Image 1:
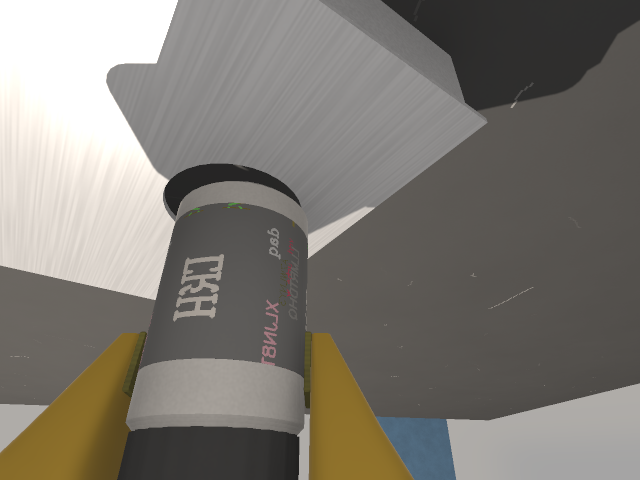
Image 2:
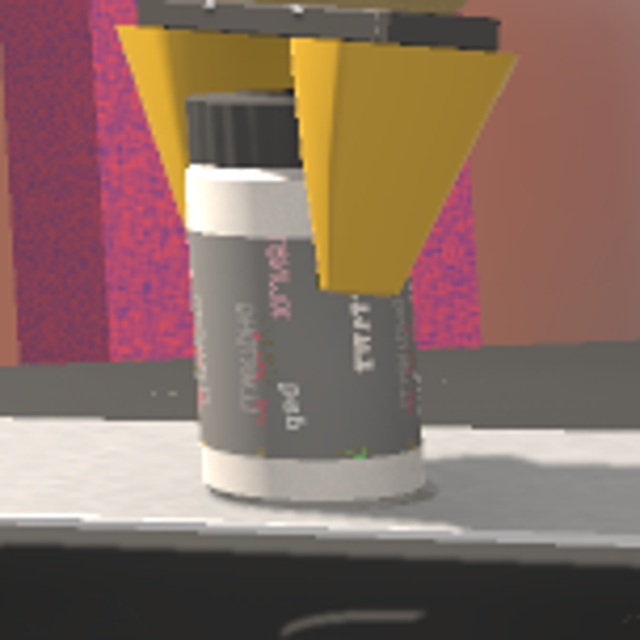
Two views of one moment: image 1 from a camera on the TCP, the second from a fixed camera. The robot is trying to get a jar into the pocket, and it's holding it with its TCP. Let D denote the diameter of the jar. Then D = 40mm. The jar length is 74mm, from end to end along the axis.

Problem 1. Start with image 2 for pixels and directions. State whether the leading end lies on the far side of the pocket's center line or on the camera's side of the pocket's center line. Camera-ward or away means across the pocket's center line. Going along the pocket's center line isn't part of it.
Camera's side
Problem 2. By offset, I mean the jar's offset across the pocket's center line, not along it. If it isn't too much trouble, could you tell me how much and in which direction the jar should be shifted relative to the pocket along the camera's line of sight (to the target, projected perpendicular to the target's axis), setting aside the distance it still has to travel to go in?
4.3 mm away from the camera
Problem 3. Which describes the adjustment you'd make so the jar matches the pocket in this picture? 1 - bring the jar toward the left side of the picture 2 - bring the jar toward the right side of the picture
2
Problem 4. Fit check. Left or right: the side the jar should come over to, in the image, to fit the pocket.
Right
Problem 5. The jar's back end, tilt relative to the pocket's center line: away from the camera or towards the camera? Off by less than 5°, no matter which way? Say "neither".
neither
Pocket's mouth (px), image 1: [234, 211]
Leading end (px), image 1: [245, 218]
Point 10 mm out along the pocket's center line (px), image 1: [230, 238]
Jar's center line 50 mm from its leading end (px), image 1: [224, 382]
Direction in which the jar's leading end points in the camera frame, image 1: [0.00, -0.84, 0.54]
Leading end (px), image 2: [313, 491]
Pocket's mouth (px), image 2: [324, 488]
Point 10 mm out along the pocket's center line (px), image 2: [321, 434]
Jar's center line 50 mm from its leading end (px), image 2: [296, 223]
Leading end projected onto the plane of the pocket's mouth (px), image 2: [313, 492]
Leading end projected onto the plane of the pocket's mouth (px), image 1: [245, 218]
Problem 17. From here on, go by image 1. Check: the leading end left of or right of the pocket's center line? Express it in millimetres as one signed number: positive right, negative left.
3.7
